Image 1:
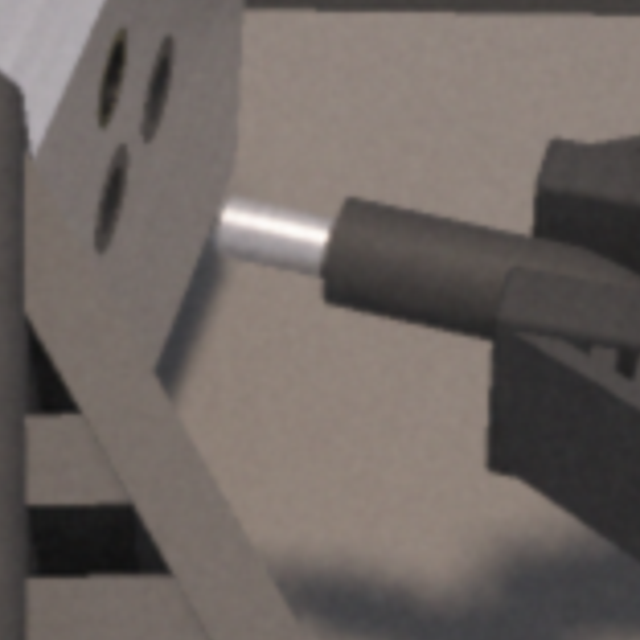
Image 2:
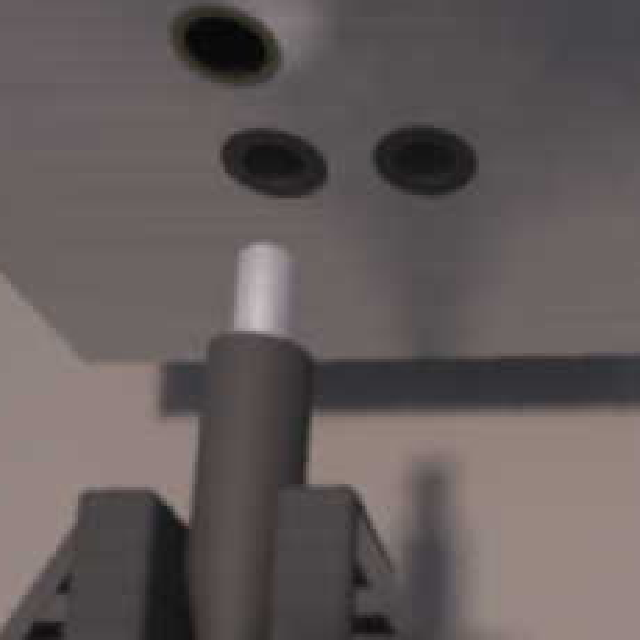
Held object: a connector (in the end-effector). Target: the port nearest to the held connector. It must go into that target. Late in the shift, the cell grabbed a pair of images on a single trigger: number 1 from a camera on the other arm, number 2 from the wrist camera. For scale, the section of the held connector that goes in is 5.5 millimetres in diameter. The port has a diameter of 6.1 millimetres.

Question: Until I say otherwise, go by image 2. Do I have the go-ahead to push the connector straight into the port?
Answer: Yes. It's lined up and straight, so push it straight in.
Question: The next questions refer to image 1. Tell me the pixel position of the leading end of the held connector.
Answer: (218, 223)
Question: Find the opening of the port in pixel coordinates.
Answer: (111, 199)
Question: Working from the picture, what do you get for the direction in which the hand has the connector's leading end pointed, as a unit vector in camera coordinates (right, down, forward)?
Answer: [-0.96, -0.23, 0.18]
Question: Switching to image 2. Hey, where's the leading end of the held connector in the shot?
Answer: (270, 255)
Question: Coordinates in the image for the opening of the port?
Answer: (274, 164)
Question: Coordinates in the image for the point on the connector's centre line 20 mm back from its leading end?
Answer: (254, 448)
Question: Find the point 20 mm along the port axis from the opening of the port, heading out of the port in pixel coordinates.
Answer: (266, 352)
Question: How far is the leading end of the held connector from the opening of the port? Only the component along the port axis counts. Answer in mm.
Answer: 9.9 mm
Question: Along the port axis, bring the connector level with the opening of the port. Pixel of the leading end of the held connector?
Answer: (274, 164)
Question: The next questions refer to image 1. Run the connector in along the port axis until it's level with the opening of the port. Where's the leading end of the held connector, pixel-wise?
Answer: (111, 199)
